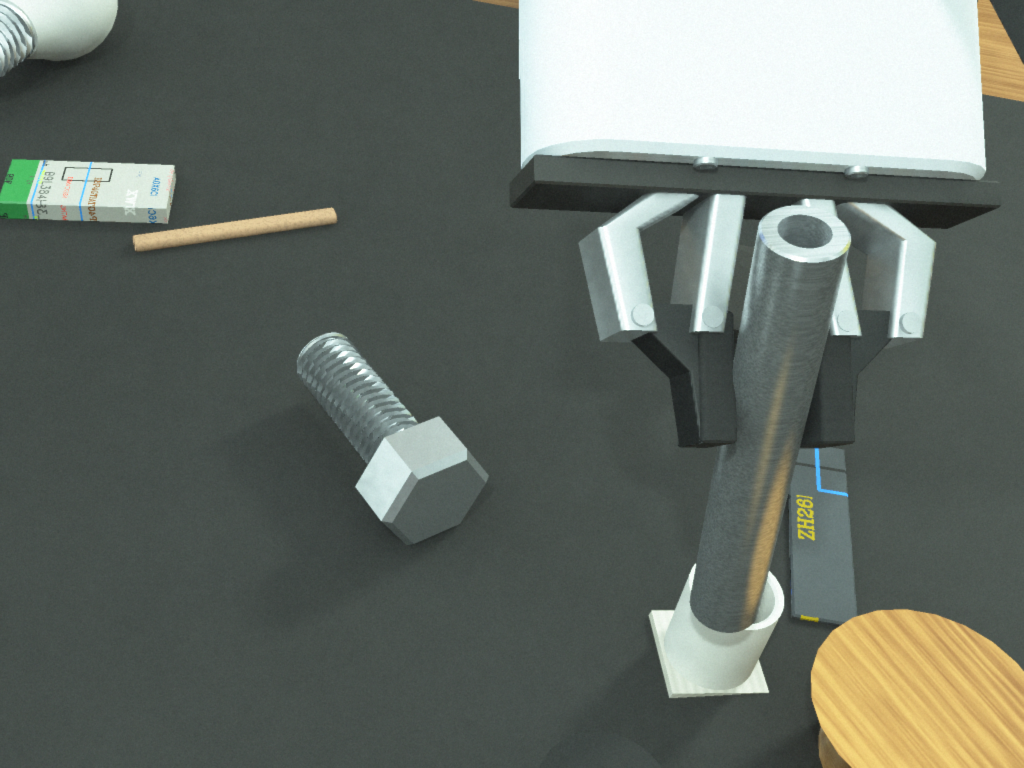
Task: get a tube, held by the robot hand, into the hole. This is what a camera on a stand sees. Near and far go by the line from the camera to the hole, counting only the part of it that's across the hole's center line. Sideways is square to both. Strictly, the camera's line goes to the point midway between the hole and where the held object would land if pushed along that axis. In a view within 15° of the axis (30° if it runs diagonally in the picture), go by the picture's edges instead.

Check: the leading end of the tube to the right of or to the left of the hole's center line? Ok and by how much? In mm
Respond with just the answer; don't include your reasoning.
Left, 1.4 mm
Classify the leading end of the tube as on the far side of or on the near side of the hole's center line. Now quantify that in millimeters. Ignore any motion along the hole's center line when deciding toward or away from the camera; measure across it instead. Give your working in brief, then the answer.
Tip at (724, 604), hole at (736, 590)
Gap along the axis ≈ 10.7 mm
Pushed straight in, it lands at (712, 630)
Its miss has a component of 46.5 px to the near side
Scale that way ≈ 2.87 px/mm
Offset = 46.5 / 2.87 = 16.2 mm
Answer: Near side, 16.2 mm
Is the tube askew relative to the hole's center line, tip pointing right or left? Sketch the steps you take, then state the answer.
Tip at (724, 604)
50 mm back along its center line: (753, 468)
If it were straight, that would be at (786, 465)
The difference has a component of 28.5 px left
At about 4.59 px/mm, that's 28.5 / 4.59 = 6.2 mm
Its tail end leans asin(6.2 / 50) = 7° that way, so its tip points right
Answer: Right
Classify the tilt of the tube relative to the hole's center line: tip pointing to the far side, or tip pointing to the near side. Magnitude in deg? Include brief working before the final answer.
If it were straight, the tube would be seen about 43° from end-on
It's seen about 38° from end-on
Its tail end leans 43 - 38 = 5° to the near side, so its tip points to the far side
Answer: Far side, 5°
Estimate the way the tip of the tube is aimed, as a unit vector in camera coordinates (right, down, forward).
[-0.02, 0.72, 0.70]
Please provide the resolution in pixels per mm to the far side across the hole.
2.8
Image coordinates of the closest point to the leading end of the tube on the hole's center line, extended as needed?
(748, 564)
